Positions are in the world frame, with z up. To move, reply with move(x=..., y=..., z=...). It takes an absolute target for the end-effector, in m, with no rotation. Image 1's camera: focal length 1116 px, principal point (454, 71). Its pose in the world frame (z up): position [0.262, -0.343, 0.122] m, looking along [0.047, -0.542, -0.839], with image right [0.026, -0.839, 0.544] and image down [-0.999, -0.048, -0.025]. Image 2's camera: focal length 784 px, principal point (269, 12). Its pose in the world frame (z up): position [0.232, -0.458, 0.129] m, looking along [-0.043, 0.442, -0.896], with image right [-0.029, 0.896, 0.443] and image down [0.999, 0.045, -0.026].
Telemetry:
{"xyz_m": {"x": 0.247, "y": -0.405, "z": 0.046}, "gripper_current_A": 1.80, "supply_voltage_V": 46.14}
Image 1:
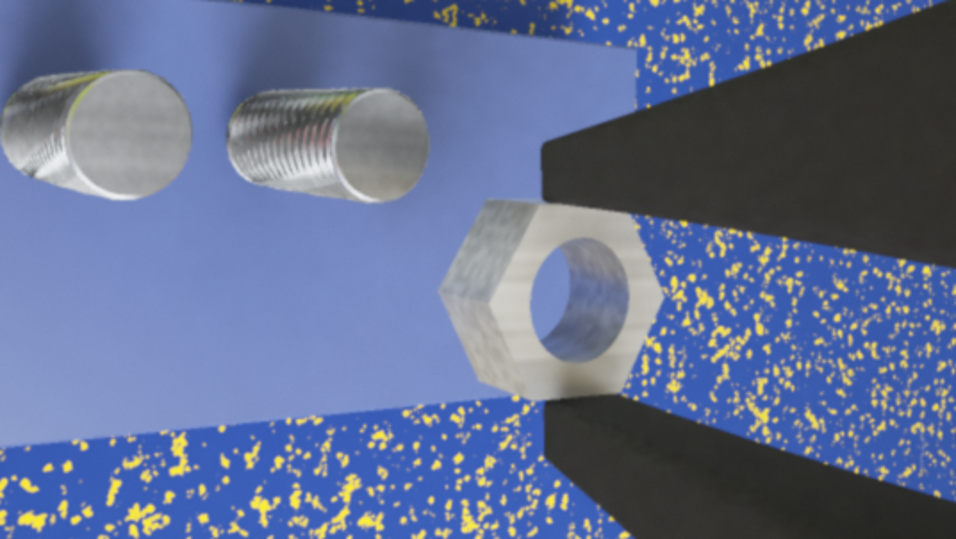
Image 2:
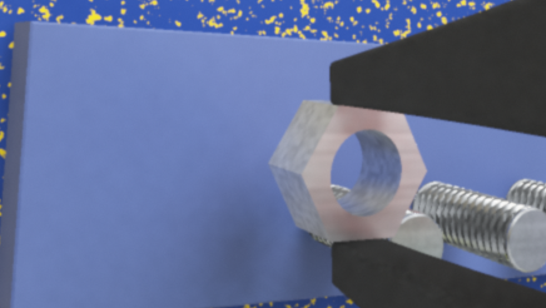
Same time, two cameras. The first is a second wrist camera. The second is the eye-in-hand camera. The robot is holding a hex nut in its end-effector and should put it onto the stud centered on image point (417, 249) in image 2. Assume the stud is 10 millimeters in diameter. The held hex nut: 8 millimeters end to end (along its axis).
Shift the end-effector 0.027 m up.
move(x=0.247, y=-0.405, z=0.073)
